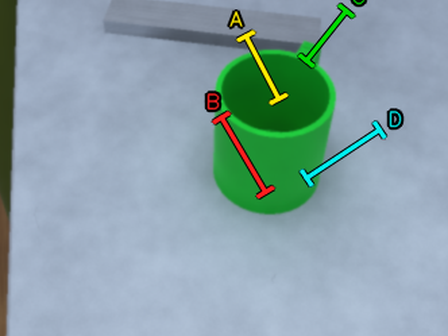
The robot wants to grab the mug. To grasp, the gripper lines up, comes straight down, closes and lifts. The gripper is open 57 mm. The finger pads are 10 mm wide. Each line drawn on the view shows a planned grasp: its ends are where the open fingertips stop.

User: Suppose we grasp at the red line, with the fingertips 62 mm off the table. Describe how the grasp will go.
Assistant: A finger hits the mug on the way in.
